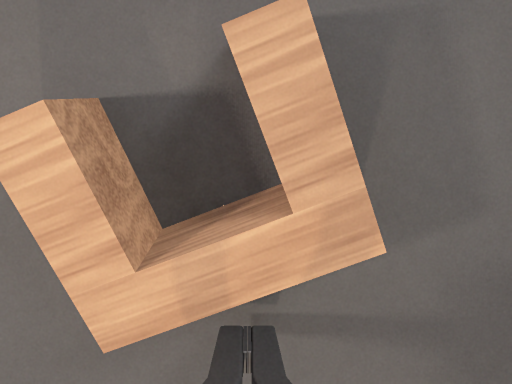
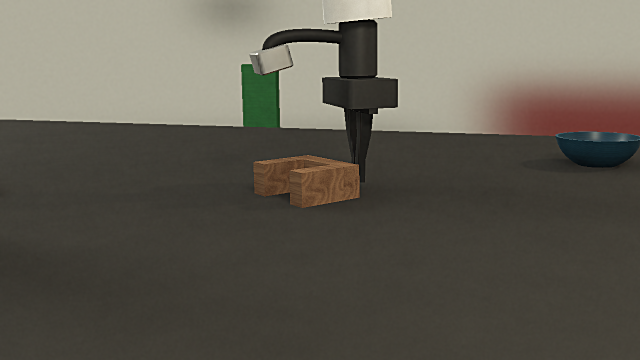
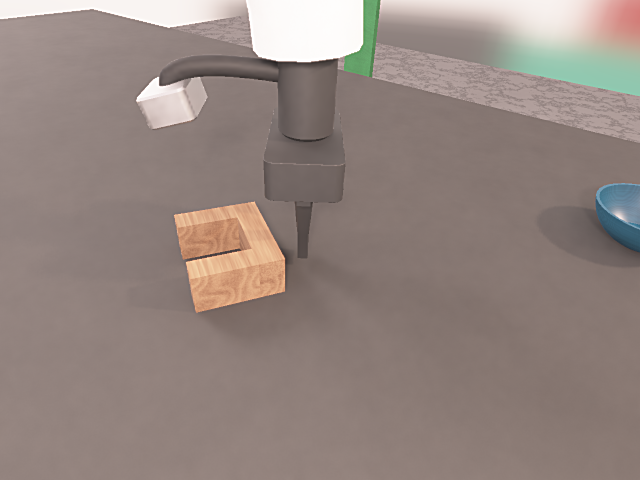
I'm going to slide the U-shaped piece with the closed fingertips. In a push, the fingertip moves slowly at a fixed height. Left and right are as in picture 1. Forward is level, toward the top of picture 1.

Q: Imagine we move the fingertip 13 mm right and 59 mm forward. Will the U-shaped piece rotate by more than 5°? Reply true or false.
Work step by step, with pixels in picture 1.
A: The push goes from [247, 335] to [284, 190].
In picture 1, it goes mostly up.
The center of mass is at [207, 198]. Projected to the push's height, it's at [209, 191].
The push's line passes right of the center of mass.
Pushing up, right of the center of mass, turns it counterclockwise.
Answer: true

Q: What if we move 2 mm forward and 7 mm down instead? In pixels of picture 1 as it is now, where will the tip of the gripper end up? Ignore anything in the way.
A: [247, 319]

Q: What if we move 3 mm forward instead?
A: [248, 328]

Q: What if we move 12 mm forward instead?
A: [246, 308]
